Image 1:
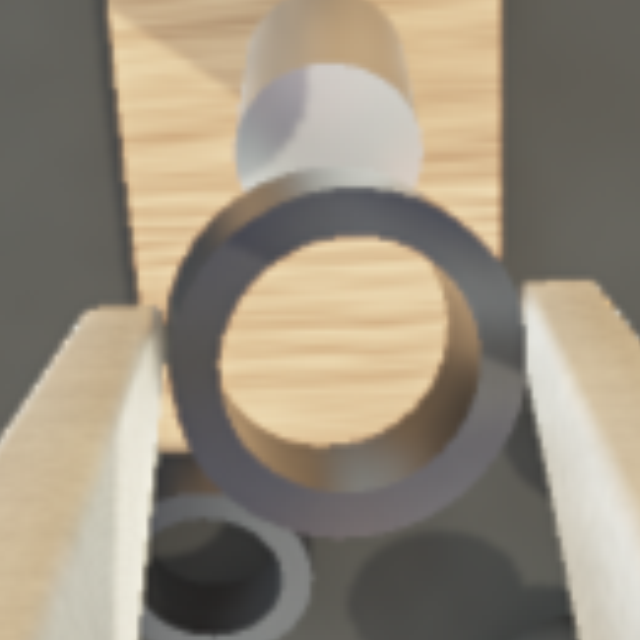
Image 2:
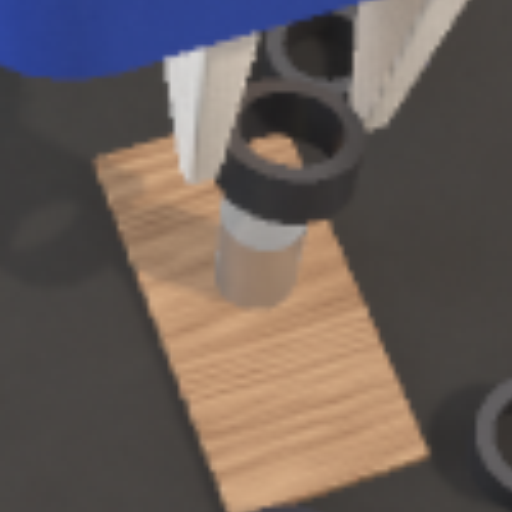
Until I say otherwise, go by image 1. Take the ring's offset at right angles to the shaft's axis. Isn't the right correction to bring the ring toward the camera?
Yes

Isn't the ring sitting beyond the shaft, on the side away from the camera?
Yes

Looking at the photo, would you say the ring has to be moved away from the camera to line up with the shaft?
No

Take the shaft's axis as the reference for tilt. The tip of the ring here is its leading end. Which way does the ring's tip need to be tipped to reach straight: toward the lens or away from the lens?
Toward the lens, by 13.6°.

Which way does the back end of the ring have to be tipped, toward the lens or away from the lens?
Away from the lens

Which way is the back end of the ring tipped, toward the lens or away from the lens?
Toward the lens

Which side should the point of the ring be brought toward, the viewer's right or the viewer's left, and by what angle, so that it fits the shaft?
The viewer's right, 8.0°

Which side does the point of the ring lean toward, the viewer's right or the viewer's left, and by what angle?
The viewer's left, 8.0°

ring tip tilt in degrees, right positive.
-8.0
